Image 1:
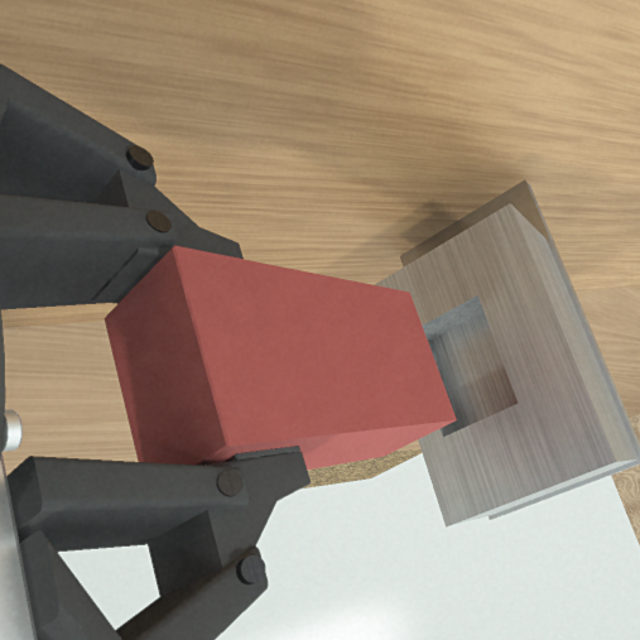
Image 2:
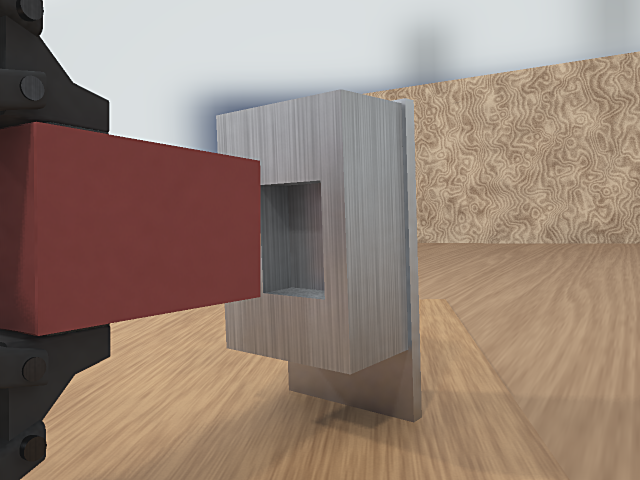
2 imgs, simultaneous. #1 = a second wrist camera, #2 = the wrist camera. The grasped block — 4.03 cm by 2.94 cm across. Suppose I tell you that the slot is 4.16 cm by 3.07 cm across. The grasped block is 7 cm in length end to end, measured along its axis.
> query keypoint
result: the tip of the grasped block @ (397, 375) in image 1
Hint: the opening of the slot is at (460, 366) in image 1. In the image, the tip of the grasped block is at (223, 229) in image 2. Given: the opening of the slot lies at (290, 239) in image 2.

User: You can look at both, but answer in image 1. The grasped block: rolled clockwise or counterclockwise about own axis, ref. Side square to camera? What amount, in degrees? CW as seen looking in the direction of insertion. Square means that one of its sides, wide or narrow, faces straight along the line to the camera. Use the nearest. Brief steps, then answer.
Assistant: Across its tip, its midline runs from (376, 315) to (419, 439)
Square to the camera, that would run from (397, 308) to (397, 443)
So it's rolled about 24° counterclockwise
So: 24° counterclockwise
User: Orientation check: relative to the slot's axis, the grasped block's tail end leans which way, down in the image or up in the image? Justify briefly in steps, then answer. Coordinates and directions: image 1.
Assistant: Tip at (397, 375)
50 mm back along its center line: (249, 375)
If it were straight, that would be at (268, 350)
The difference has a component of 29.6 px down in the image
At about 4.54 px/mm, that's 29.6 / 4.54 = 6.5 mm
Its tail end leans asin(6.5 / 50) = 7° that way, so its tip points up in the image
So: down
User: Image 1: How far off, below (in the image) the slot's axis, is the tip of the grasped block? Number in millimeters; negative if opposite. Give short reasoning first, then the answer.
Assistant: Tip at (397, 375), slot at (460, 366)
Gap along the axis ≈ 35.8 mm
Pushed straight in, it lands at (454, 387)
Its miss has a component of 21.7 px down in the image
Scale that way ≈ 2.82 px/mm
Offset = 21.7 / 2.82 = 7.7 mm
So: 7.7
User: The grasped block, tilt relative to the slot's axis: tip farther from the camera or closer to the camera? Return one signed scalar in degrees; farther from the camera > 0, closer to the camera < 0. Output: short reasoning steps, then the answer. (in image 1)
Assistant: If it were straight, the grasped block would be seen about 35° from end-on
It's seen about 41° from end-on
Its tail end leans 41 - 35 = 6° farther from the camera, so its tip points closer to the camera
So: -6
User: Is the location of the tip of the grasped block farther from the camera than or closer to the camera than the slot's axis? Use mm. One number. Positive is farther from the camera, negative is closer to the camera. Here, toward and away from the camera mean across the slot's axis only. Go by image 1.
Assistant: 0.6
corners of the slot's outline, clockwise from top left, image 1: (408, 332), (477, 295), (518, 403), (443, 437)
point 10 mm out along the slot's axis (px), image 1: (446, 362)
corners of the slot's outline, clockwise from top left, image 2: (258, 185), (320, 180), (324, 299), (263, 293)
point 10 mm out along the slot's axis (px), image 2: (271, 241)
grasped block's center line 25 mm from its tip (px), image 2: (161, 229)
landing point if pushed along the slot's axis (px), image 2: (299, 223)
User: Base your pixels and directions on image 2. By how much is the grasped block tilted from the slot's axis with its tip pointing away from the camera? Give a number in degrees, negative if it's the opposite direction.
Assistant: 9
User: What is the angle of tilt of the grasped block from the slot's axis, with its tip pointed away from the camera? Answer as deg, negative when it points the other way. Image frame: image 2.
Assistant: 9
